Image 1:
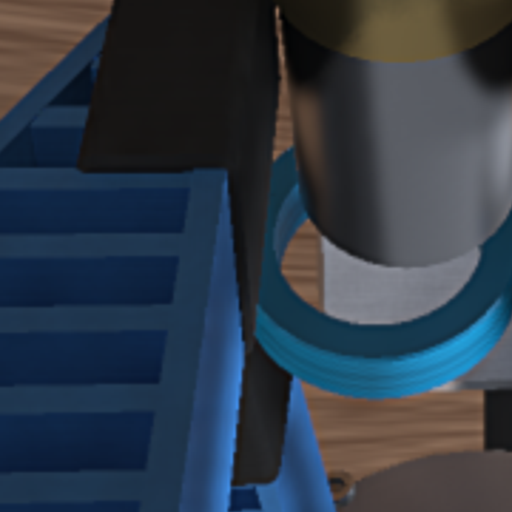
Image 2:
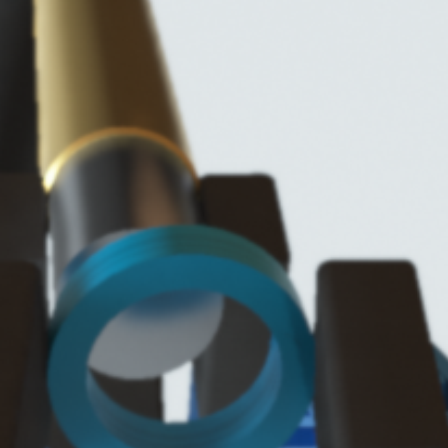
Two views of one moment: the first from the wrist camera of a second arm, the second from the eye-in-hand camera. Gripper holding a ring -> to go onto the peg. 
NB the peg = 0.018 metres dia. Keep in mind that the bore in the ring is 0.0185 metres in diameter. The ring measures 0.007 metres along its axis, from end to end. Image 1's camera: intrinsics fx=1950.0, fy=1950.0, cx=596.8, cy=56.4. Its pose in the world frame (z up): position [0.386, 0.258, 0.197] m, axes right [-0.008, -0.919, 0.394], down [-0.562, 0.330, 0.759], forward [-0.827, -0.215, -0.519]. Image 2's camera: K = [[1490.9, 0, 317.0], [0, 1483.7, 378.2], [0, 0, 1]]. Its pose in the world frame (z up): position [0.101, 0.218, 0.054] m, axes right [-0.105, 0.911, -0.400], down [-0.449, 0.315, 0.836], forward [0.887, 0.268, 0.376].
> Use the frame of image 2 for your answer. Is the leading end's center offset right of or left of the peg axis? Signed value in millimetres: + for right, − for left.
3.3

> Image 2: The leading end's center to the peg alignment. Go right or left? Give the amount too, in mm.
Left, 3.3 mm

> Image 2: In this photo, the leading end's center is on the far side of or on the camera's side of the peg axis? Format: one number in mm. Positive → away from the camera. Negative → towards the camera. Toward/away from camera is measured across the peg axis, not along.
-2.7

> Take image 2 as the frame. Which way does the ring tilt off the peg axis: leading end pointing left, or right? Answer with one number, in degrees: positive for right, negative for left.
0
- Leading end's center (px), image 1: (379, 233)
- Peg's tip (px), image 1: (408, 173)
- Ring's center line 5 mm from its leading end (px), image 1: (381, 263)
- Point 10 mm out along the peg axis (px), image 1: (410, 239)
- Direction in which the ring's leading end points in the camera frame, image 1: [0.06, -0.61, -0.79]
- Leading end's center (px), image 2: (178, 341)
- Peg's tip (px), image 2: (139, 306)
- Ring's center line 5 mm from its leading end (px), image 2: (183, 366)
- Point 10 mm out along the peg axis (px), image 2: (145, 350)
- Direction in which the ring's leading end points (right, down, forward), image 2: [-0.17, -0.50, 0.85]
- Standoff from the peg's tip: 14.1 mm
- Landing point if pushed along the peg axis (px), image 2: (166, 279)
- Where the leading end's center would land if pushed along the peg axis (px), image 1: (374, 142)
